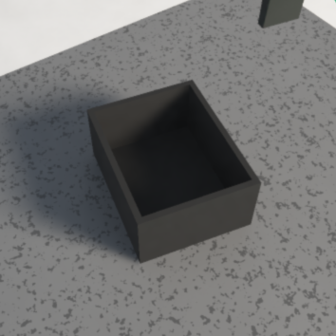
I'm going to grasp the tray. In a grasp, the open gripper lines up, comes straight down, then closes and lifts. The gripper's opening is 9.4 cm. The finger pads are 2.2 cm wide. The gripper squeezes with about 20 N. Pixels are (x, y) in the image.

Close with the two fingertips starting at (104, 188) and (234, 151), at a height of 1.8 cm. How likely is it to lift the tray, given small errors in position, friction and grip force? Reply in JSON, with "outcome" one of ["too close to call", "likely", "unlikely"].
{"outcome": "likely"}
